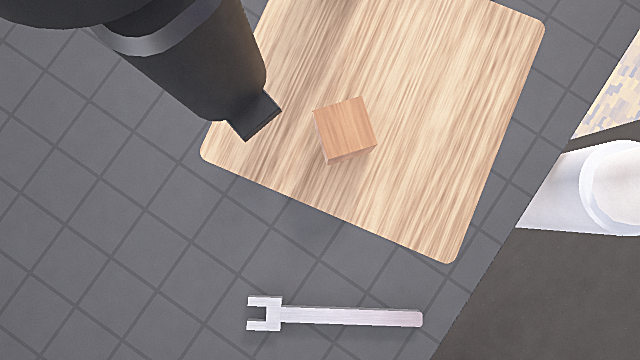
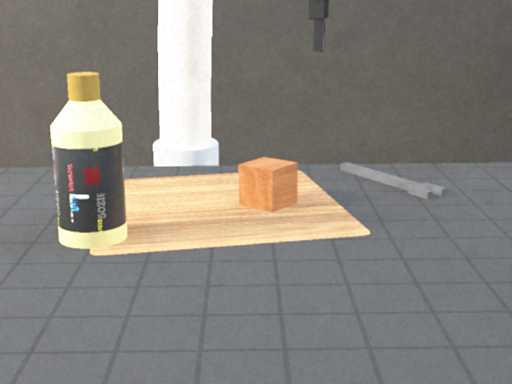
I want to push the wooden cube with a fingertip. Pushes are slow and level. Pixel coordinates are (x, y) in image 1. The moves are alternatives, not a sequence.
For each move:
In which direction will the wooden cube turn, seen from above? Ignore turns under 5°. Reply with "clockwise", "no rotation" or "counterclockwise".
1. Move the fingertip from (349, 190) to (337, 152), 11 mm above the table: clockwise
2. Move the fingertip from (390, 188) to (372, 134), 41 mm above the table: counterclockwise
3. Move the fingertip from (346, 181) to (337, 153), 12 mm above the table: clockwise
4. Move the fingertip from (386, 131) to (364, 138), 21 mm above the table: clockwise
